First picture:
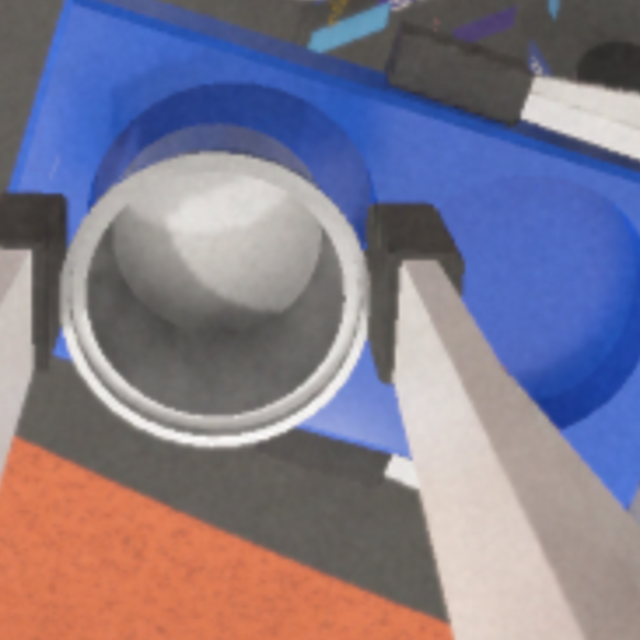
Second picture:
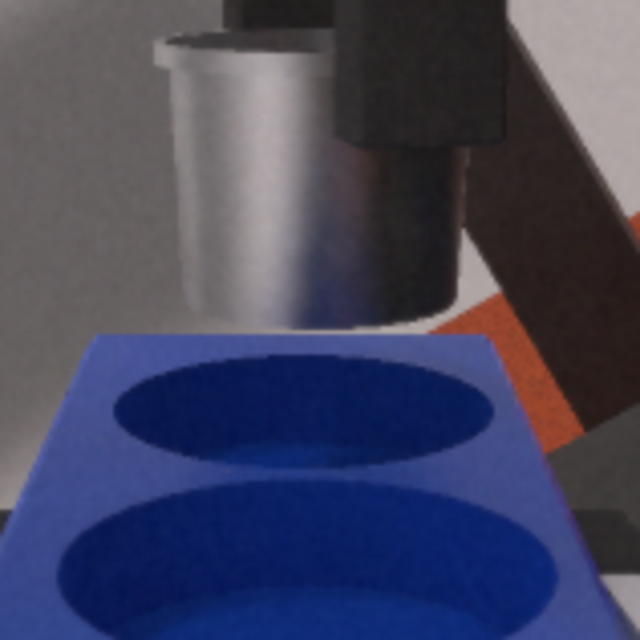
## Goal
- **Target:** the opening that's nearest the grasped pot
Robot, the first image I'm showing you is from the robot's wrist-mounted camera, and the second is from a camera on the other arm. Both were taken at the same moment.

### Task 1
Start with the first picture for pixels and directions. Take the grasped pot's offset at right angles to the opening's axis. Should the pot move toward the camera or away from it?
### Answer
away
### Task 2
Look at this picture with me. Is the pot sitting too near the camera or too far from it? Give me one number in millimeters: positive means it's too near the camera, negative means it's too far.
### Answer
+2.3 mm
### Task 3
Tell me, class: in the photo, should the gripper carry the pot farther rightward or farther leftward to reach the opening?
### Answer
It should carry it farther rightward.
